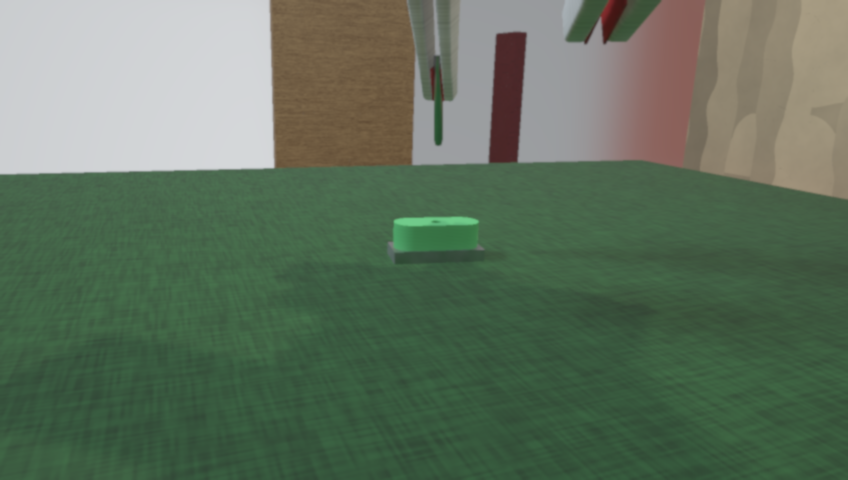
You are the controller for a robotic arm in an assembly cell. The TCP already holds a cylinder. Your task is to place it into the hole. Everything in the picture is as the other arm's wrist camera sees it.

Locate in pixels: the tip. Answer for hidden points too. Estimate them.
[438, 145]
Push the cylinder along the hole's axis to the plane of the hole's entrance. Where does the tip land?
[435, 222]
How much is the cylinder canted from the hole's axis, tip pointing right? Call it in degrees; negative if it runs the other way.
+2
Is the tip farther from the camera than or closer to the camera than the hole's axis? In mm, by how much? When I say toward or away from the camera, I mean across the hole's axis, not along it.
Can't tell exactly from this view: somewhere between 8.0 mm closer and 2.0 mm farther. I'd look again from closer, or from another side.
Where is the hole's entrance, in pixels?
[436, 221]
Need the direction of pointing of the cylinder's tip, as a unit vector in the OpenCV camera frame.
[0.01, 0.92, 0.40]
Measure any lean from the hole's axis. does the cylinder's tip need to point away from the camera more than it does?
no
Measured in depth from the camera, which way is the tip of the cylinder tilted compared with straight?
Away from the camera
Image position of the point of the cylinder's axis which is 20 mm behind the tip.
[438, 105]
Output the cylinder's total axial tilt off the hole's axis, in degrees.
9
